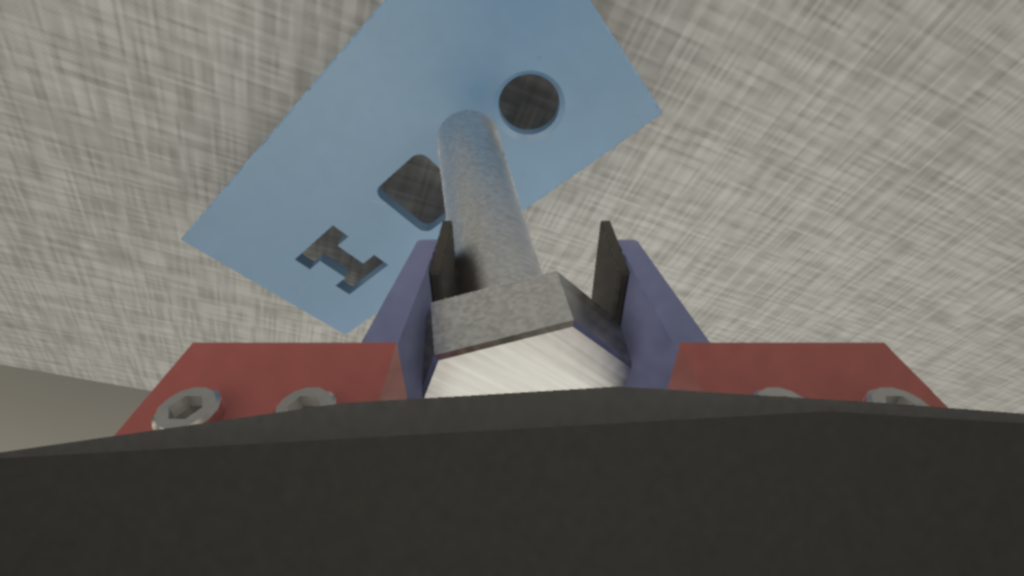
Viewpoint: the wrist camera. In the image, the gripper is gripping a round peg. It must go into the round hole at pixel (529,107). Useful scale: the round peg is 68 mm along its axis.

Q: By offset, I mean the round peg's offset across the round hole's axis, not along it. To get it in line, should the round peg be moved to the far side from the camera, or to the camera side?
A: To the camera side, 3 mm.
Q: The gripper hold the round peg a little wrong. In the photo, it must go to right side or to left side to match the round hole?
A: Right side
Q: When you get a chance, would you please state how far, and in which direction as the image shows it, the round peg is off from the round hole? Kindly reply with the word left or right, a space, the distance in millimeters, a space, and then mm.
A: left 14 mm
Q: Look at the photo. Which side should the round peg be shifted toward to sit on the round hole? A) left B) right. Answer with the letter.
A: B
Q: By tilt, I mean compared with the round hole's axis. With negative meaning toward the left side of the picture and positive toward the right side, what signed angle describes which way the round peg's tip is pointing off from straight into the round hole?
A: -10°
